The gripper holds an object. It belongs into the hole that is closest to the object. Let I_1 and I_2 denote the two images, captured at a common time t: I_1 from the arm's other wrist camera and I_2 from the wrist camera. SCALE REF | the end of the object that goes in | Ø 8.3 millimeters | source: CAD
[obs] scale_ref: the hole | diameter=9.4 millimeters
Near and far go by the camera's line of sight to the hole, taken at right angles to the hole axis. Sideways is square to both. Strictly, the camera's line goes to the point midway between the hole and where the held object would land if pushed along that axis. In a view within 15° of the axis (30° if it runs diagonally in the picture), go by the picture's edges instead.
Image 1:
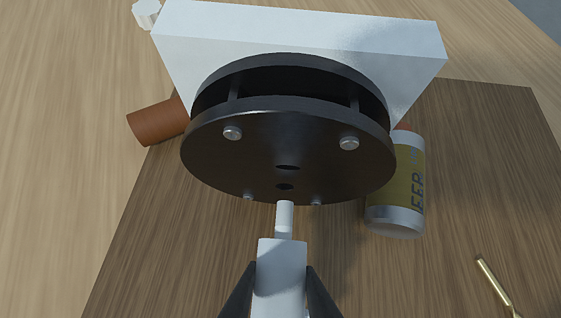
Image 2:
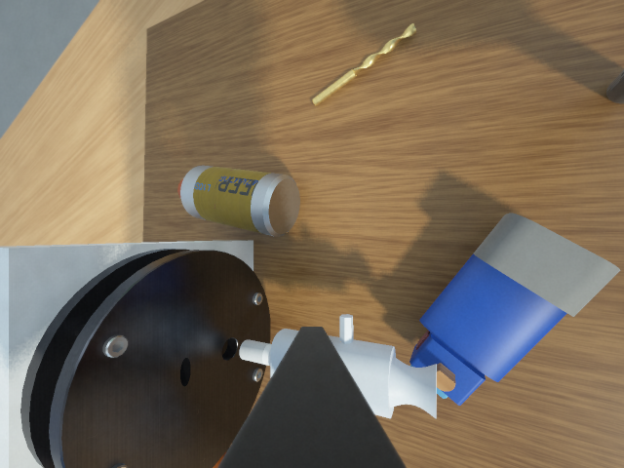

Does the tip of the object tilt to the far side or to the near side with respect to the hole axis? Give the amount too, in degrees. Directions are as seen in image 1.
near side, 2°

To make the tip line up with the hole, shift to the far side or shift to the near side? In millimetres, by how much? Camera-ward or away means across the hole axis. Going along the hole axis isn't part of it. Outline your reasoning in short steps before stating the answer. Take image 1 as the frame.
Image 1: tip at [285, 202], hole at [284, 187]
Image 2: tip at [245, 349], hole at [230, 349]
Let g be the gap along the axis, d the offset away from image 1's camera, and s the offset to the right in image 1
s ≈ 0.7 mm
In image 1 it looks 7.5 mm out along the axis: 0.94 g + 0.35 d = 7.5
In image 2 it looks -1.4 mm across the axis (down is positive): -0.51 d - 0.86 s = -1.4
Solving: g = 7.4 mm, d = 1.6 mm
Answer: near side, 1.6 mm

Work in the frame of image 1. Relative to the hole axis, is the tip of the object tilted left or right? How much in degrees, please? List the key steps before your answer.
Tip at [285, 202]
30 mm back along its center line: [280, 268]
If it were straight, that would be at [280, 268]
The difference has a component of 0.1 px right
At about 2.26 px/mm, that's 0.1 / 2.26 = 0.0 mm
Its back end leans asin(0.0 / 30) = 0° that way
Answer: 0°

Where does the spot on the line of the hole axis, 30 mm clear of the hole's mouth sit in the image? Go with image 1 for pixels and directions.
[280, 249]

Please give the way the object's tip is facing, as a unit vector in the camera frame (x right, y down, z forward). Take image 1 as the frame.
[0.07, -0.90, 0.42]

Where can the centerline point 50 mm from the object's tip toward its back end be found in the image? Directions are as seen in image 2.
[354, 372]

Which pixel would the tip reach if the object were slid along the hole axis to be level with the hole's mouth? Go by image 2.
[232, 346]

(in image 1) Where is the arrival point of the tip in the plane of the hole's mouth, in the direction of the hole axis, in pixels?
[286, 188]
